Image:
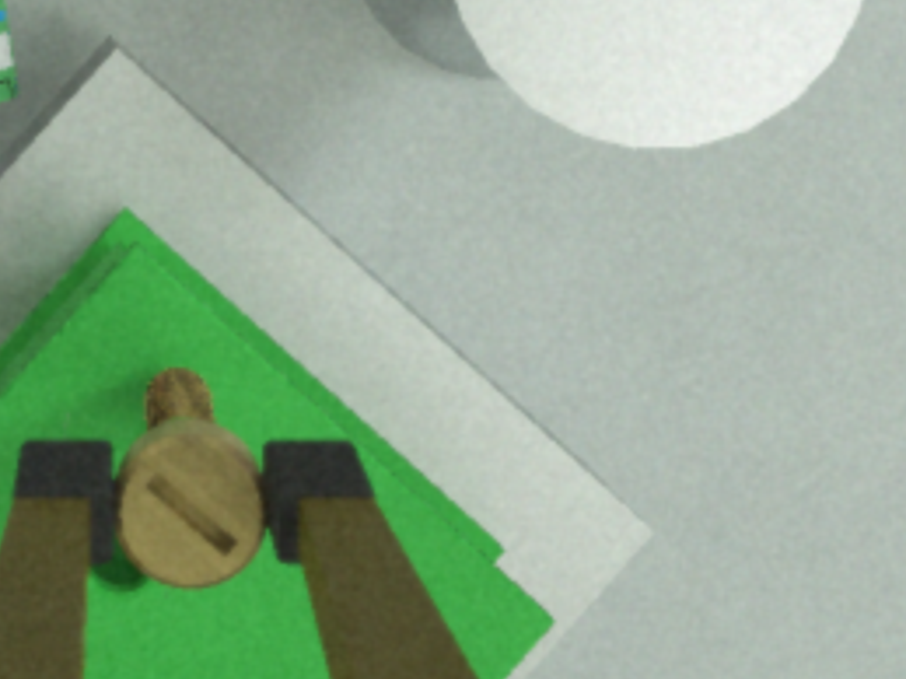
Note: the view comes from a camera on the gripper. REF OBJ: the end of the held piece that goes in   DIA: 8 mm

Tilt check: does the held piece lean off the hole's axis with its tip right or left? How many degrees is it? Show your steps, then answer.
Tip at [177, 398]
30 mm back along its center line: [187, 484]
If it were straight, that would be at [201, 484]
The difference has a component of 13.2 px left
At about 9.83 px/mm, that's 13.2 / 9.83 = 1.3 mm
Its back end leans asin(1.3 / 30) = 2° that way, so its tip points right
Answer: 2° right

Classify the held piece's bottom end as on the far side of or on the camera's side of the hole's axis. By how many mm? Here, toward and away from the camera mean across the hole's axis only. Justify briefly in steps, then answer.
Tip at [177, 398], hole at [121, 560]
Gap along the axis ≈ 2.3 mm
Pushed straight in, it lands at [176, 393]
Its miss has a component of 153.3 px towards the camera
Scale that way ≈ 8.33 px/mm
Offset = 153.3 / 8.33 = 18.4 mm
Answer: 18.4 mm to the camera's side
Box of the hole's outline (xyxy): [86, 525, 156, 595]
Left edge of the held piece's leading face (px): [146, 404]
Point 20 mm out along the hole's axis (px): [130, 630]
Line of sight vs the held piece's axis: 16°
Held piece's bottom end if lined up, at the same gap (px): [122, 568]
